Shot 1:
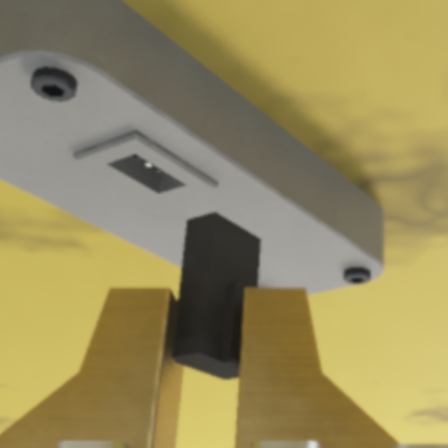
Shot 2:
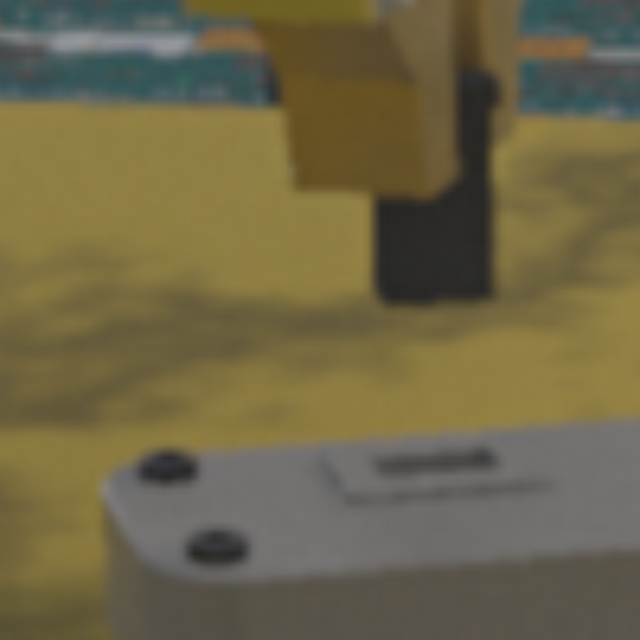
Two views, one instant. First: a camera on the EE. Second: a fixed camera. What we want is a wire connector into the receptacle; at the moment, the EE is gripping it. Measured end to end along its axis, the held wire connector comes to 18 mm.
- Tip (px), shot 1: (225, 227)
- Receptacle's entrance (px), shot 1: (147, 174)
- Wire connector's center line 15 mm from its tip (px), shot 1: (214, 343)
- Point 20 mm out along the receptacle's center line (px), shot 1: (128, 316)
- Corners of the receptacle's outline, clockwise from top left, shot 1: (106, 163), (135, 153), (186, 185), (158, 193)
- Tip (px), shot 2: (433, 298)
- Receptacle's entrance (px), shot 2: (436, 463)
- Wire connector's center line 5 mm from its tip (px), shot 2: (432, 237)
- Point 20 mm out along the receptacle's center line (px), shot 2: (432, 215)
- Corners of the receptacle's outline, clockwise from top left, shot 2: (367, 458), (489, 448), (505, 468), (382, 478)
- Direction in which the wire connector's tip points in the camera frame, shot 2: [0.00, 0.95, 0.33]
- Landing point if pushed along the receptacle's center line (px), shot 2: (435, 415)
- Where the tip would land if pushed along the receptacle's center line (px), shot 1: (231, 160)
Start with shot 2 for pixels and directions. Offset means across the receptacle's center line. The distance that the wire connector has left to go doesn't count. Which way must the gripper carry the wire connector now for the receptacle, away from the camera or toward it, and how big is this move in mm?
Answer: Toward the camera, 12.5 mm.
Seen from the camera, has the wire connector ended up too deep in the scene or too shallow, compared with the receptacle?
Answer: Too deep
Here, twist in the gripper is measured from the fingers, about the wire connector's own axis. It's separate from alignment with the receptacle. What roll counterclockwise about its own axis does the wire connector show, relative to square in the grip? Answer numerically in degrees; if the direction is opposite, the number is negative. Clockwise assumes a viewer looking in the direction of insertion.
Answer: 31
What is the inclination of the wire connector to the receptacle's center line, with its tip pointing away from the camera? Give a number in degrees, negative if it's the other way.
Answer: 0
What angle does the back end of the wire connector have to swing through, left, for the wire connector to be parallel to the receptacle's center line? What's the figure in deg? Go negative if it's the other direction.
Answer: 0
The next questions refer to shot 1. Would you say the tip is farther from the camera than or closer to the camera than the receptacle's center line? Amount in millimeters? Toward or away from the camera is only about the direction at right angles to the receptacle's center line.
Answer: Closer, 6.7 mm
